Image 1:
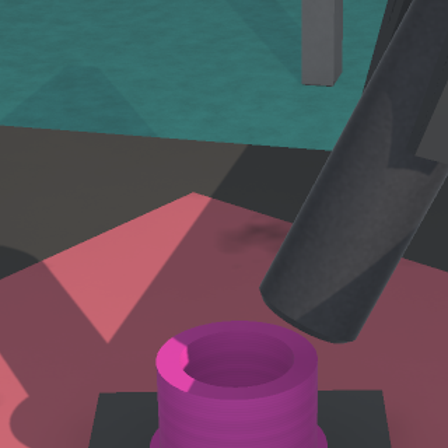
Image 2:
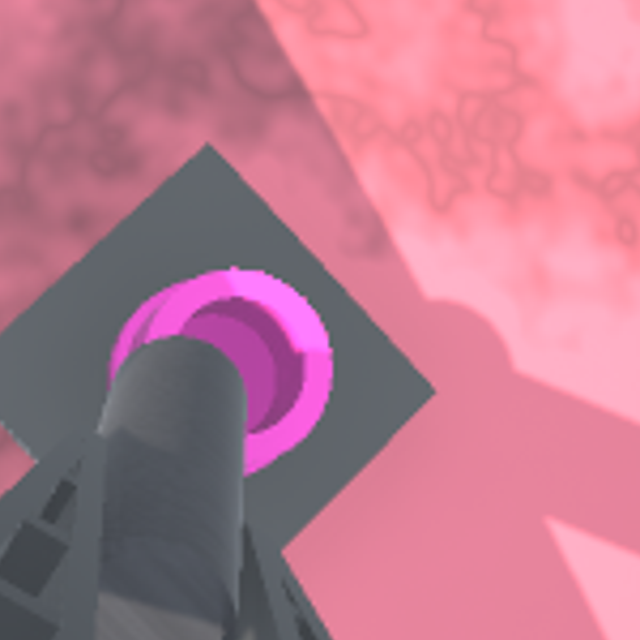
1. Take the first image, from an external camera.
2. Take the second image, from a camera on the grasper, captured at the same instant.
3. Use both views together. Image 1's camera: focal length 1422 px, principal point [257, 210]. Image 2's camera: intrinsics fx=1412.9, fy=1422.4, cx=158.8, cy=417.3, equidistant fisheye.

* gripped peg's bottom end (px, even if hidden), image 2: [178, 397]
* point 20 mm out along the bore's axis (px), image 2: [271, 349]
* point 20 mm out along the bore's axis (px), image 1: [235, 263]
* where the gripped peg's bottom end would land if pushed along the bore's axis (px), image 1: [304, 367]
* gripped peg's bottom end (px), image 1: [304, 318]
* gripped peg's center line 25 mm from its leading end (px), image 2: [167, 464]
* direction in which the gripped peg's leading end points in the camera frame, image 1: [-0.46, 0.87, 0.20]
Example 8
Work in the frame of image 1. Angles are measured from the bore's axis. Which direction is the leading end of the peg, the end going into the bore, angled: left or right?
left
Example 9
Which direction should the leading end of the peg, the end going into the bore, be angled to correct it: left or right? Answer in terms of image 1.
right
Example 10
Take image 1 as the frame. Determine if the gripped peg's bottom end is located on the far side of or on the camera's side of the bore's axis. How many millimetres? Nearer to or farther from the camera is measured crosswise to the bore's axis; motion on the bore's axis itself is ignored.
camera's side, 4 mm
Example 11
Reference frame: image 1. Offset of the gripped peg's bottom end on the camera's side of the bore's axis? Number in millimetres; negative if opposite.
4
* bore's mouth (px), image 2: [239, 365]
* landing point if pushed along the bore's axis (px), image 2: [166, 404]
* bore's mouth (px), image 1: [236, 358]
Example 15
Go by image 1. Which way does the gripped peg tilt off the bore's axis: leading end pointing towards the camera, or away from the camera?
towards
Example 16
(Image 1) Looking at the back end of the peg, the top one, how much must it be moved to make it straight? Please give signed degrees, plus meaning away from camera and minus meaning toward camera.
-10°
